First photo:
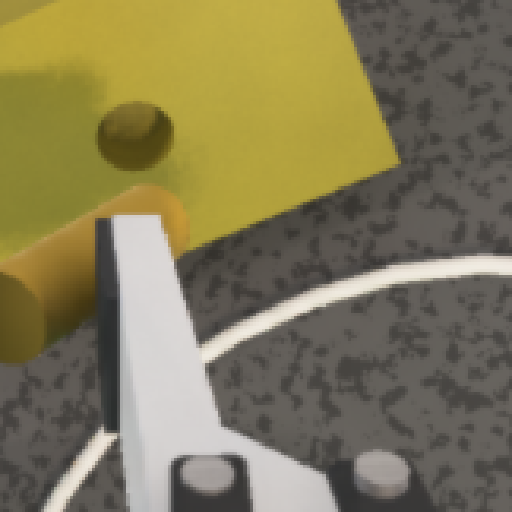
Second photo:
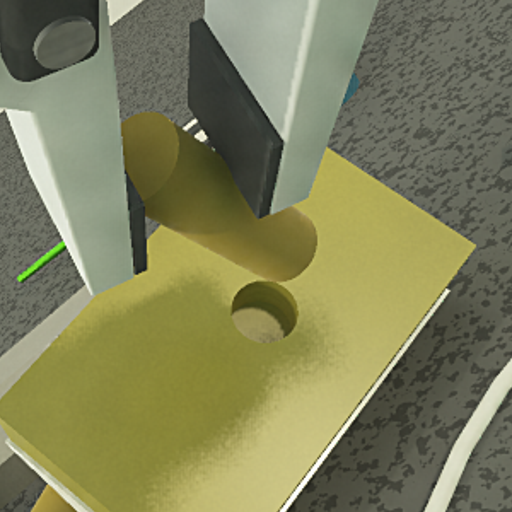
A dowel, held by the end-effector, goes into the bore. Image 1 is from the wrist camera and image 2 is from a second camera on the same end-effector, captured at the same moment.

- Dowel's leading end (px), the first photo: (152, 224)
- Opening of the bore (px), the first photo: (135, 137)
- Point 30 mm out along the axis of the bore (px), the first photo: (153, 233)
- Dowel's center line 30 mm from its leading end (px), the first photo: (40, 295)
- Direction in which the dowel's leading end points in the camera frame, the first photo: [0.55, -0.29, 0.79]
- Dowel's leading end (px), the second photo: (282, 245)
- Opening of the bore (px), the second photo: (264, 311)
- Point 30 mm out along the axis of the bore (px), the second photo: (283, 237)
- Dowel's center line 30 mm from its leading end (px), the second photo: (176, 180)
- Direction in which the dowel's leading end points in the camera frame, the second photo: [0.55, 0.25, 0.79]
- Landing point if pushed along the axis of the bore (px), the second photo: (265, 311)
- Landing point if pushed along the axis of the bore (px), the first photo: (135, 137)

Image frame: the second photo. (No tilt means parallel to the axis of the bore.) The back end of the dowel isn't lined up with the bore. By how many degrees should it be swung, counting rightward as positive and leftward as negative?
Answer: +31°

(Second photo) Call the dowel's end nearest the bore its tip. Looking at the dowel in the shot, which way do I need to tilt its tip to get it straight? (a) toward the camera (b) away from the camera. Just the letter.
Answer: a

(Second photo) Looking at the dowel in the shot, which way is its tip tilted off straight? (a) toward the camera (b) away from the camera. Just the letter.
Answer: b

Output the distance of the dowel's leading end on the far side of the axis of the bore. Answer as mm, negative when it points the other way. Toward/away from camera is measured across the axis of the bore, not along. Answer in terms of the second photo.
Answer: 0.0

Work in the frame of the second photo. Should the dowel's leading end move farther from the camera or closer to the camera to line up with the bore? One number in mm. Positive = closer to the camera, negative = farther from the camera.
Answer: 0.0

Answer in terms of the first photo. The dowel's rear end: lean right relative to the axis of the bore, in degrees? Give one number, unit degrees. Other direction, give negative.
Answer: -30

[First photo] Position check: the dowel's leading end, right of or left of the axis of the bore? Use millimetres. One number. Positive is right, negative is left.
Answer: 0.1
